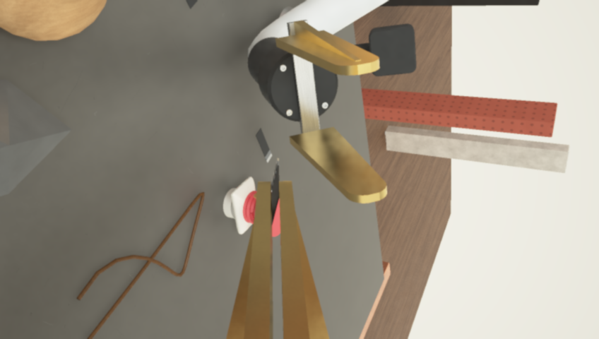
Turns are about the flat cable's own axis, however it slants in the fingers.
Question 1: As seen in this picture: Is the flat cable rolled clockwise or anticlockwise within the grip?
Clockwise
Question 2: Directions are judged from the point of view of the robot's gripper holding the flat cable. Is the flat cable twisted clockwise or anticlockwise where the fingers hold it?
Clockwise
